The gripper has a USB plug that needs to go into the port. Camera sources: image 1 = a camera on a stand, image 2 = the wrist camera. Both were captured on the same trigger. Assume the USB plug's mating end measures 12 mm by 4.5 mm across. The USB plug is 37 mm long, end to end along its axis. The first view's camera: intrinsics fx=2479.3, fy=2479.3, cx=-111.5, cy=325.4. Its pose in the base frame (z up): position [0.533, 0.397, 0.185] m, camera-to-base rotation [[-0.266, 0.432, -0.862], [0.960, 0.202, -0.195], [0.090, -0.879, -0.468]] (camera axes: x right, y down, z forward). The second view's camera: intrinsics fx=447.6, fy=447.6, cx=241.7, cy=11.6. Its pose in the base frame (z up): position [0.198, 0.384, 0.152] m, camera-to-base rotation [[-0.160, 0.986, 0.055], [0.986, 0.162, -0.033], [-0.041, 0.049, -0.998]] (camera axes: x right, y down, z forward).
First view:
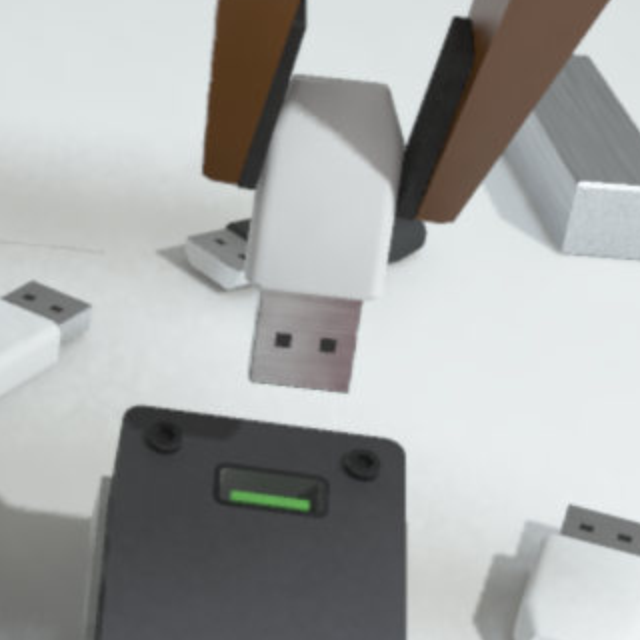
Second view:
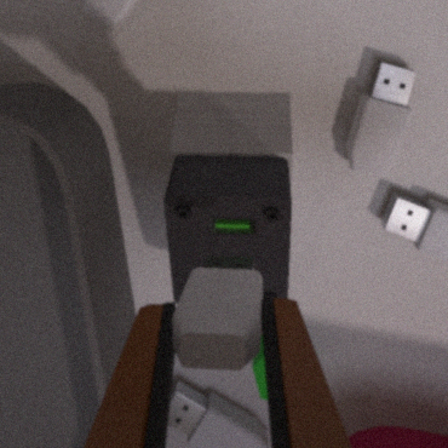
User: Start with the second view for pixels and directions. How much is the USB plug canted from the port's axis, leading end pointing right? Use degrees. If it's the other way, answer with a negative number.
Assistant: 3.2
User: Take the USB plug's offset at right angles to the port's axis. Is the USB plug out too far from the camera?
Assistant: No
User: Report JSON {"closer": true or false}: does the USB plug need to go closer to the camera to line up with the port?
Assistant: {"closer": false}
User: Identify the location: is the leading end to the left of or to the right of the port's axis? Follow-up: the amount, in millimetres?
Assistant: 0 mm
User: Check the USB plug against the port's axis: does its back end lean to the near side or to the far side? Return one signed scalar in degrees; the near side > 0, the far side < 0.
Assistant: 32.2
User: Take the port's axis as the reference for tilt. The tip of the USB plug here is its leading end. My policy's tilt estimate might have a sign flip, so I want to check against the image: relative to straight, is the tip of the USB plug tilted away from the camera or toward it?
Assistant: The tip is tilted away from the camera.
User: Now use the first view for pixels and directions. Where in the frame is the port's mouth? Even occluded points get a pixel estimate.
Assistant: [271, 490]
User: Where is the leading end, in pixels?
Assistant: [297, 383]
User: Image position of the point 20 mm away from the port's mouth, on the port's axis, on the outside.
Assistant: [298, 384]
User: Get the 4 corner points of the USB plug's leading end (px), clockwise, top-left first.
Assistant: [247, 372], [346, 383], [349, 394], [248, 382]
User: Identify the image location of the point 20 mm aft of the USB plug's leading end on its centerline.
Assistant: [321, 221]
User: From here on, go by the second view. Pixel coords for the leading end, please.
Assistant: [230, 265]
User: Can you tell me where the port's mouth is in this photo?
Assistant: [232, 226]
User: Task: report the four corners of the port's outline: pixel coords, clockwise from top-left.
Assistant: [209, 218], [254, 220], [254, 233], [210, 232]
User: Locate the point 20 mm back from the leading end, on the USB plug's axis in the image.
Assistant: [222, 303]
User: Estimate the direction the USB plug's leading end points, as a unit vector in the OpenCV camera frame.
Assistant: [0.06, 0.17, 0.98]
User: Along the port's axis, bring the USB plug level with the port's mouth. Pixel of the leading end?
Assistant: [233, 215]
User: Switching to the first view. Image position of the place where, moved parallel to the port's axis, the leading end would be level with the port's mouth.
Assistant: [276, 464]
